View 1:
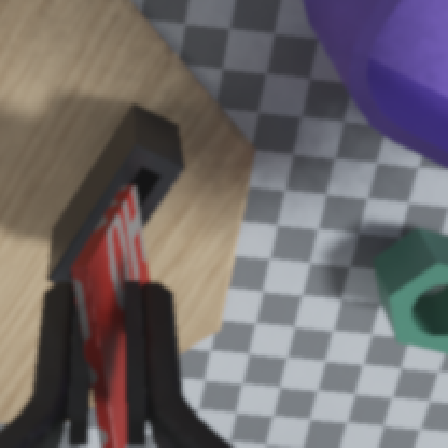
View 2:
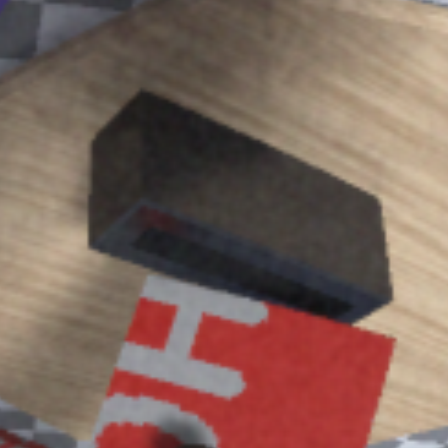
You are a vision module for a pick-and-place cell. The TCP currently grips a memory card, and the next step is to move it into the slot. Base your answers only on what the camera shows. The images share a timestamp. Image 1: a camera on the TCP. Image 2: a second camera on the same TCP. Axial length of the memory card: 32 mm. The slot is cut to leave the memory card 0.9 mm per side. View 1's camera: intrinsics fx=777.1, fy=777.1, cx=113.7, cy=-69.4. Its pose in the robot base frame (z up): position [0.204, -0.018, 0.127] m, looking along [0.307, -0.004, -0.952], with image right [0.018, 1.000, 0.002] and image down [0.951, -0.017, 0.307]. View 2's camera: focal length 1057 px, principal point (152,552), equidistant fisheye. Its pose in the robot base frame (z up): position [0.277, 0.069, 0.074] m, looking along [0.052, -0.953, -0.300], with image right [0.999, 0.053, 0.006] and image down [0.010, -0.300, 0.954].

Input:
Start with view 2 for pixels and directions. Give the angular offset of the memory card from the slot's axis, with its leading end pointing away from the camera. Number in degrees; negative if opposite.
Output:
-9
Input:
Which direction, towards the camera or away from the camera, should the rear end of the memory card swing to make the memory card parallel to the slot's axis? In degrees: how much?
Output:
towards, 9°
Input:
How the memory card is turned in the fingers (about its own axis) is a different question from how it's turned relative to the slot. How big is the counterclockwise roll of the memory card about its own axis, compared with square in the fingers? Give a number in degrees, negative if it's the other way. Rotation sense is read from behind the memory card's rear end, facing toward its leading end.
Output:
10
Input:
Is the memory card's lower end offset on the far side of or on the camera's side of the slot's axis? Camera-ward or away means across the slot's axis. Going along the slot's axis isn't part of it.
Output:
camera's side
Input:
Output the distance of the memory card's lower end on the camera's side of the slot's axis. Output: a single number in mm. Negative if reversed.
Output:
4
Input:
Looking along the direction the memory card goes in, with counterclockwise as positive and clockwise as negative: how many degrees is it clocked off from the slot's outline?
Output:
41°
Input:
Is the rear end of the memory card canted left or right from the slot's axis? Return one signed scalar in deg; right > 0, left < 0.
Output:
-20
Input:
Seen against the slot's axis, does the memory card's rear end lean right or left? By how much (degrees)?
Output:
left, 20°
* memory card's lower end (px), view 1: (140,258)
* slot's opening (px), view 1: (113,227)
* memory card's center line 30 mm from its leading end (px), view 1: (98,357)
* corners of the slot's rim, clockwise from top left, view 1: (141,165), (162,175), (87,286), (67,277)
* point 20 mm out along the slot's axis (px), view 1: (114,320)
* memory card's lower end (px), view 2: (271,307)
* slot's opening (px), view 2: (248,276)
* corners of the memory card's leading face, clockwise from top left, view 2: (148,272), (396,337), (395,345), (152,281)
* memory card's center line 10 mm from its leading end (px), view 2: (240,405)
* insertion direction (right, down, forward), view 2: [-0.01, -0.95, 0.30]
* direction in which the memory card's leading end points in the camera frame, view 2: [0.31, -0.95, 0.10]
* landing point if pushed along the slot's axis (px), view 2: (267,253)
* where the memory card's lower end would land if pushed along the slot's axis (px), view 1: (139,233)
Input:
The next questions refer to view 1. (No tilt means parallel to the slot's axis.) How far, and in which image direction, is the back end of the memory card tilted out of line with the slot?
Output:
12° to the left
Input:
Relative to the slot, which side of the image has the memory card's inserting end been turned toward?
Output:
Right
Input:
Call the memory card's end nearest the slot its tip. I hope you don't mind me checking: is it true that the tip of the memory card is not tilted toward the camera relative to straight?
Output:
Yes
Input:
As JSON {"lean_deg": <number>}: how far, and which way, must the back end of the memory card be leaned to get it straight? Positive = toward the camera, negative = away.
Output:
{"lean_deg": -18}
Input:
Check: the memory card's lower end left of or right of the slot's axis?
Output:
right
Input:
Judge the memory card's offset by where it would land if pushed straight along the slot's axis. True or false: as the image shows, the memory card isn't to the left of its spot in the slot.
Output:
True
